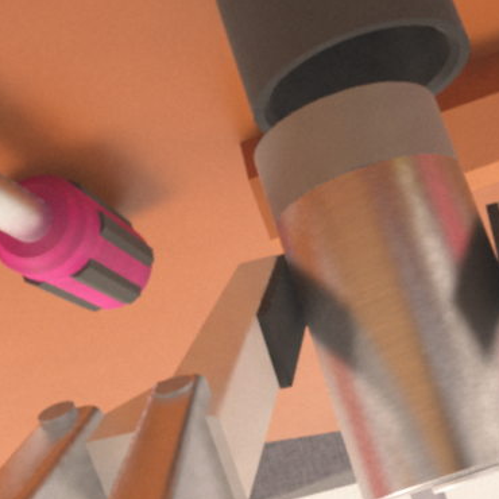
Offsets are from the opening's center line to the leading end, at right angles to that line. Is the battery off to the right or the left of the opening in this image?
The left
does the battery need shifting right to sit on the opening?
yes
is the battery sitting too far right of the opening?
no
